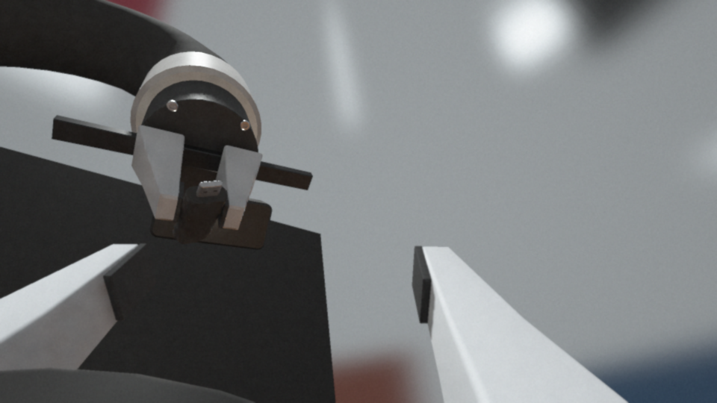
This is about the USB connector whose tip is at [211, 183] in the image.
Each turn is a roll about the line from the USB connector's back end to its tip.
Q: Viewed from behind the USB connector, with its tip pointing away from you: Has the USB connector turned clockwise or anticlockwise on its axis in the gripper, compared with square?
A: Clockwise
